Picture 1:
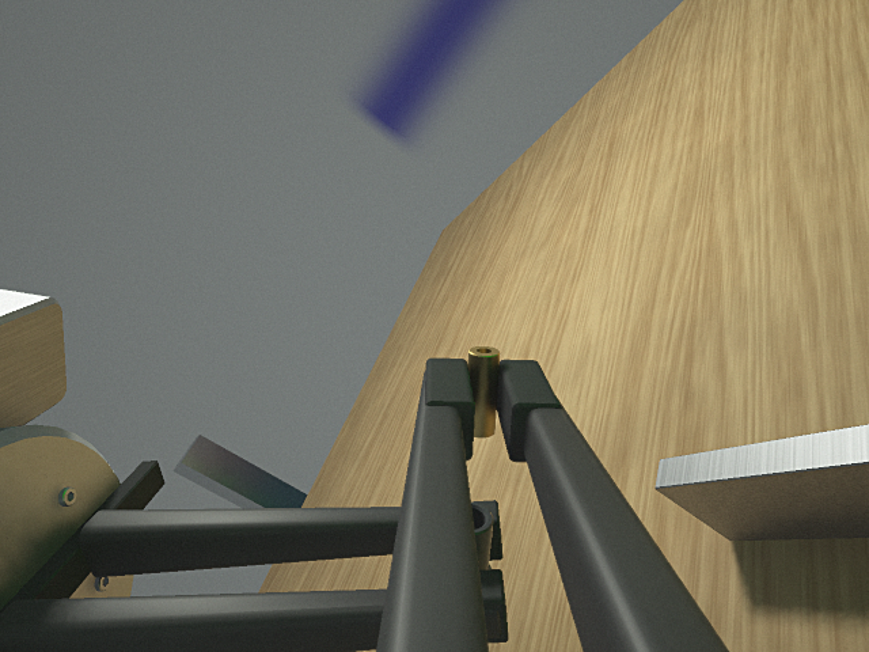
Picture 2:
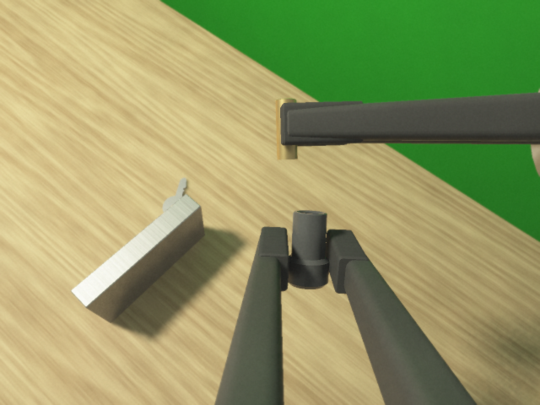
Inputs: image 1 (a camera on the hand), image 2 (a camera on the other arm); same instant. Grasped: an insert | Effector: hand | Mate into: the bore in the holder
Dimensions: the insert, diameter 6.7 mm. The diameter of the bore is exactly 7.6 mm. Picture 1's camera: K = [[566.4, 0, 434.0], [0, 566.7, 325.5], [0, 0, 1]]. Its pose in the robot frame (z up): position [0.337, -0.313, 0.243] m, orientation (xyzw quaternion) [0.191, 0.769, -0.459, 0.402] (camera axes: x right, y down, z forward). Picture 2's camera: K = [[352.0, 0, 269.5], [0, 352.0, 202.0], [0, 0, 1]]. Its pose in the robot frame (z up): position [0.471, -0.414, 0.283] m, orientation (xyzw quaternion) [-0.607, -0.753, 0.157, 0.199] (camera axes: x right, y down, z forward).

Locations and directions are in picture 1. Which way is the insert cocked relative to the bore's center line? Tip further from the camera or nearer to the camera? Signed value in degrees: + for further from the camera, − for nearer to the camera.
-4
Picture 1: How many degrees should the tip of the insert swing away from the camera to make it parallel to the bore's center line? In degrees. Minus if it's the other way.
4
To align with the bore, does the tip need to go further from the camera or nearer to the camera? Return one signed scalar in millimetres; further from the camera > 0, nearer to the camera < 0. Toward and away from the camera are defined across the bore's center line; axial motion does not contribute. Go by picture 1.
-8.2
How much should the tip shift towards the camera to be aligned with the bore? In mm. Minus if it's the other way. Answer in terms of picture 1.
8.2
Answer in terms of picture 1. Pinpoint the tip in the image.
[479, 430]
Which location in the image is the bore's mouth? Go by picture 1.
[468, 516]
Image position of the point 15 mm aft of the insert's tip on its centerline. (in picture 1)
[483, 367]
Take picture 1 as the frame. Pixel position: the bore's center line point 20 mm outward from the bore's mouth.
[476, 437]
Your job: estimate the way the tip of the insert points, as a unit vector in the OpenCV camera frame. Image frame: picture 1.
[-0.03, 0.96, 0.29]
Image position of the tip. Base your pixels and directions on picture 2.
[287, 159]
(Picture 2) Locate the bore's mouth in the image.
[310, 212]
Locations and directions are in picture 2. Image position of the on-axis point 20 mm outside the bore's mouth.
[313, 150]
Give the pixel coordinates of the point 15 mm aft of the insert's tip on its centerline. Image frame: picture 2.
[286, 112]
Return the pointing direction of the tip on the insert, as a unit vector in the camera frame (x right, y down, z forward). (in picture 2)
[0.03, 0.99, 0.13]
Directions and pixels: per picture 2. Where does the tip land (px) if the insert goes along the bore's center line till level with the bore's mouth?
[285, 210]
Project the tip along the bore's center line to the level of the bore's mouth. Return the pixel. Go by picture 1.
[473, 493]
